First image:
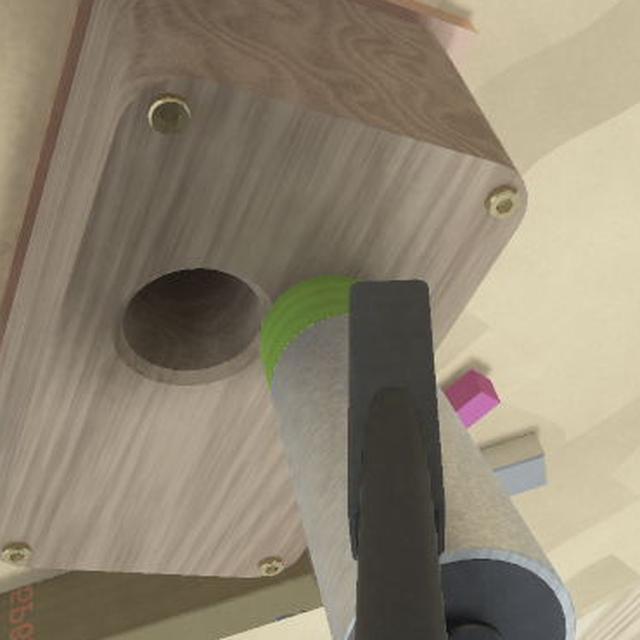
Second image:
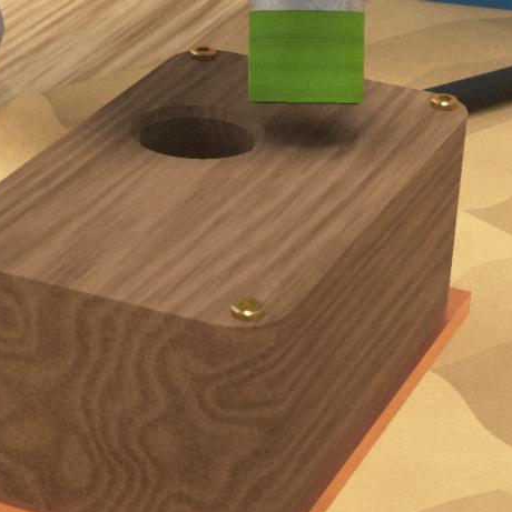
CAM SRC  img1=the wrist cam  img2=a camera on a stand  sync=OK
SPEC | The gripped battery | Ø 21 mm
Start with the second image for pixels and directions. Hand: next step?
Tilt the gripped battery's back end 2° right and 22° to the near side, pivoting on its tip. Shift the gripped battery 19 mm left and 1 mm to the near side. Then push it straight in.
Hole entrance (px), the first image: (194, 329)
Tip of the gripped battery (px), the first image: (328, 340)
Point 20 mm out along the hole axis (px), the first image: (211, 428)
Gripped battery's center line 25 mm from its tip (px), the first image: (360, 414)
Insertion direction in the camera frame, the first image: [-0.22, -0.71, 0.67]
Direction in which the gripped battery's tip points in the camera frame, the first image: [-0.18, -0.41, 0.90]
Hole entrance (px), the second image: (197, 131)
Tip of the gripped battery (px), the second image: (305, 103)
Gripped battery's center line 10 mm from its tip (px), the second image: (306, 48)
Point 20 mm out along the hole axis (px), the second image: (201, 27)
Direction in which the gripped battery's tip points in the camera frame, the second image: [-0.01, 0.99, 0.11]
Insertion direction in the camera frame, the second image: [-0.06, 0.88, 0.47]
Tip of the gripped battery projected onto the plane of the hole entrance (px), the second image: (303, 135)
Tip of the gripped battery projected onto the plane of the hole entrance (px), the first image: (319, 311)

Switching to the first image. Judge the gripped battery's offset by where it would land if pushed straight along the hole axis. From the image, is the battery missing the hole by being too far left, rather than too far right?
No
